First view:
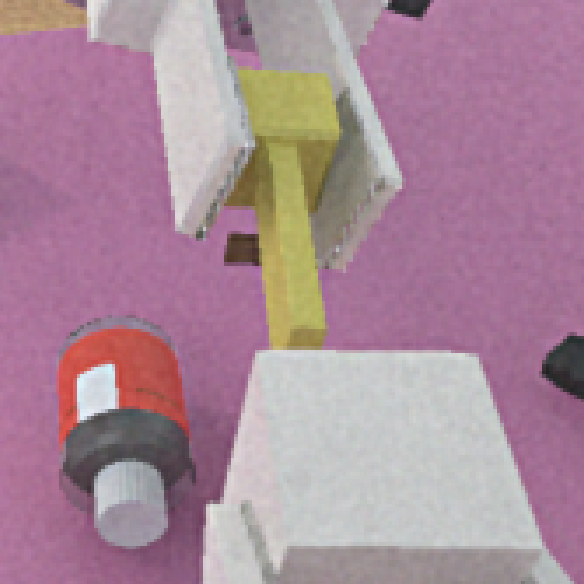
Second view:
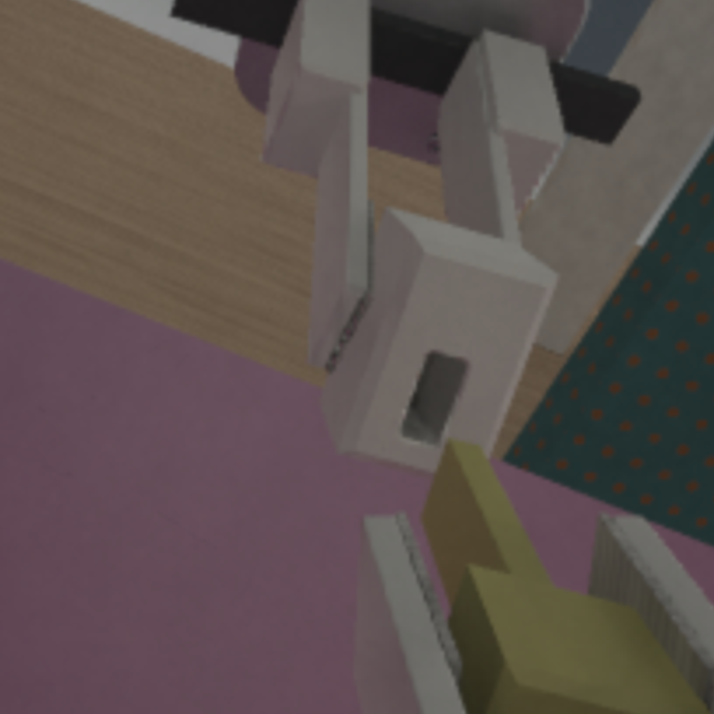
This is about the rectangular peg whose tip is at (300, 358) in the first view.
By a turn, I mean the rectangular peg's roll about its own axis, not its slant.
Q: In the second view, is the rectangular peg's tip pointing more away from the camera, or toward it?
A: Away

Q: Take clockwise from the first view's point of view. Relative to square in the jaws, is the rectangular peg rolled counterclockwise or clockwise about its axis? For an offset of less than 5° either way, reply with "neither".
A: Counterclockwise
